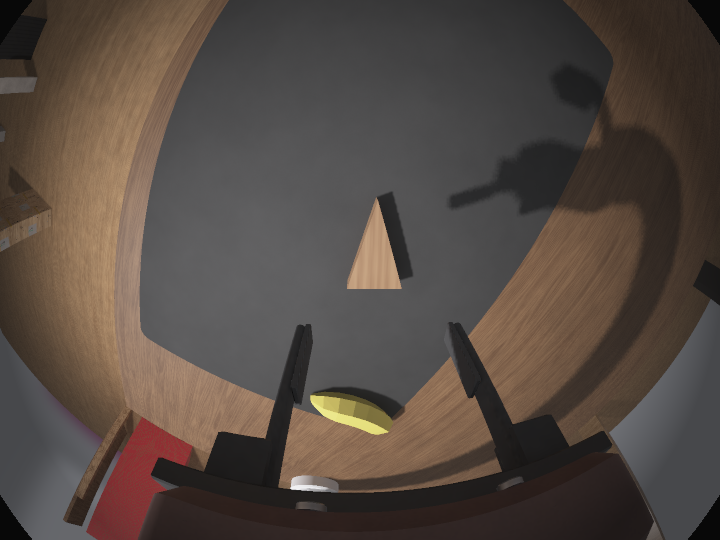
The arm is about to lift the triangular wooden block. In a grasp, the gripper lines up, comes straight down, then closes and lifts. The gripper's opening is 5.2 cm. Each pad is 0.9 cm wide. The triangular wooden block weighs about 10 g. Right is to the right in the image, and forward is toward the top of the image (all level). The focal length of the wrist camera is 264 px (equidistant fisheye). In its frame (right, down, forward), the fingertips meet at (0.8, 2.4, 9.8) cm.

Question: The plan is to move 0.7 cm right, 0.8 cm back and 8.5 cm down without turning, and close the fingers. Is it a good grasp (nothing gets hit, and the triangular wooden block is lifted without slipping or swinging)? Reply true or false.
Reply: false

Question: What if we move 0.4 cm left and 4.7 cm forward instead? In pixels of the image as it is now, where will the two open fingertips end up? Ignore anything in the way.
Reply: (289, 210) and (453, 212)

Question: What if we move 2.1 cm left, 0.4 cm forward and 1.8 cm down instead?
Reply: (271, 299) and (389, 300)

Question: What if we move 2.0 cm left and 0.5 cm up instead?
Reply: (259, 339) and (398, 341)

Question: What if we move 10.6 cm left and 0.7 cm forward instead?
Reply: (115, 305) and (187, 313)
